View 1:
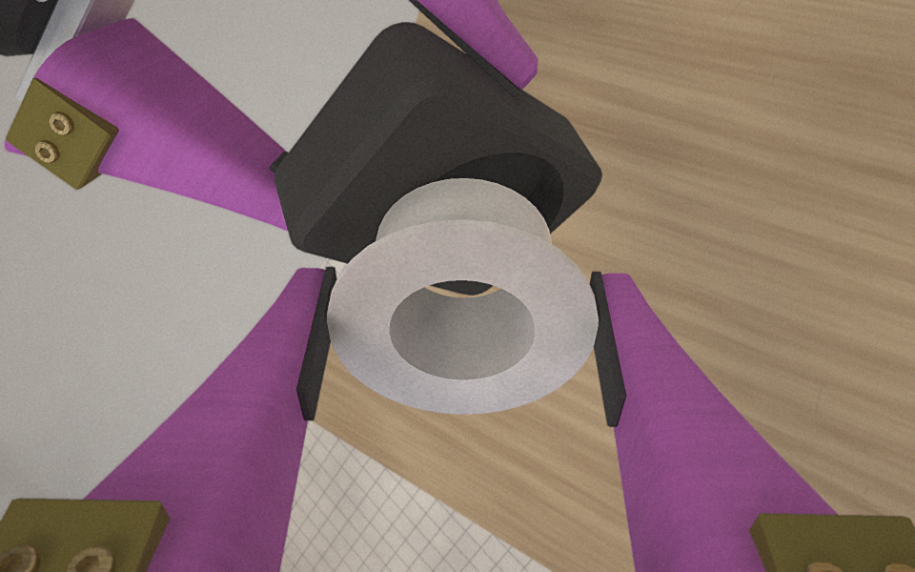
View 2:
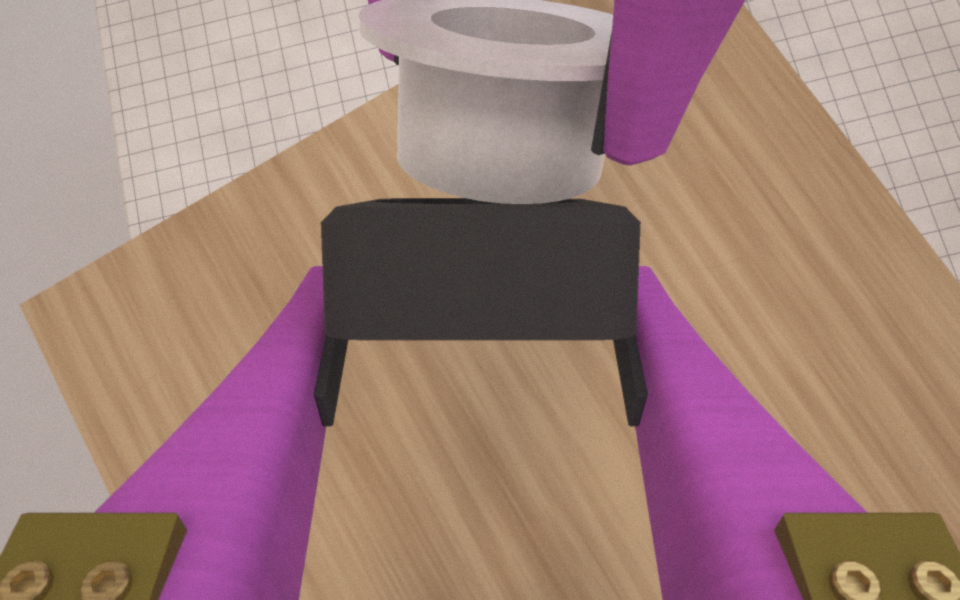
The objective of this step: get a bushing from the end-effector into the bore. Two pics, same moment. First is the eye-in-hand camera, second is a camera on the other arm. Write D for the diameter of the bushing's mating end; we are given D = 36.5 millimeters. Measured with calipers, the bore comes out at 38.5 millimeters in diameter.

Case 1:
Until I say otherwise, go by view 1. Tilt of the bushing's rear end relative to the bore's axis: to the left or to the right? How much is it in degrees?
16° left
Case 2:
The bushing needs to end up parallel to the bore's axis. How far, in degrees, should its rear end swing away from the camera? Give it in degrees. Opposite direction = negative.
+18
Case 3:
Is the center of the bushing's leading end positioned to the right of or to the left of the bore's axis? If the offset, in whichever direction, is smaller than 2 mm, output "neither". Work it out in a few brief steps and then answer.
Leading end at (463, 251), bore at (482, 220)
Gap along the axis ≈ 7.4 mm
Pushed straight in, it lands at (451, 226)
Its miss has a component of 29.7 px to the left
Scale that way ≈ 4.65 px/mm
Offset = 29.7 / 4.65 = 6.4 mm
So: left
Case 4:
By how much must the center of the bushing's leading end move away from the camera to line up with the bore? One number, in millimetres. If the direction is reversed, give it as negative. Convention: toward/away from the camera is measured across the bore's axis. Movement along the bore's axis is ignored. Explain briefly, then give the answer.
View 1: leading end at (463, 251), bore at (482, 220)
View 2: leading end at (499, 160), bore at (477, 200)
Let g be the gap along the axis, d the offset away from view 1's camera, and s the offset to the right in view 1
s ≈ -6.4 mm
In view 1 it looks 4.0 mm out along the axis: 0.8 g + 0.6 d + 0.02 s = 4.0
In view 2 it looks 7.2 mm out along the axis: 1.0 g + 0.02 d + 0.01 s = 7.2
Solving: g = 7.3 mm, d = -2.9 mm
So: +2.9
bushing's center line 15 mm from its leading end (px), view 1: (462, 302)
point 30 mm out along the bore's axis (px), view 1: (537, 333)
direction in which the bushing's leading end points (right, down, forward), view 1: [0.02, -0.69, 0.73]
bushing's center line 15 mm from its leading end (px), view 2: (508, 75)
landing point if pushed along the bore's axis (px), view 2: (499, 201)
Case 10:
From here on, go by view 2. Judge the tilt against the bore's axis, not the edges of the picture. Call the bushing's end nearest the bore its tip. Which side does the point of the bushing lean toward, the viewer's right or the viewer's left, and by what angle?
The viewer's left, 5°
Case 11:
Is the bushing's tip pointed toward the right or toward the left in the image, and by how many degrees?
Toward the left, 5°
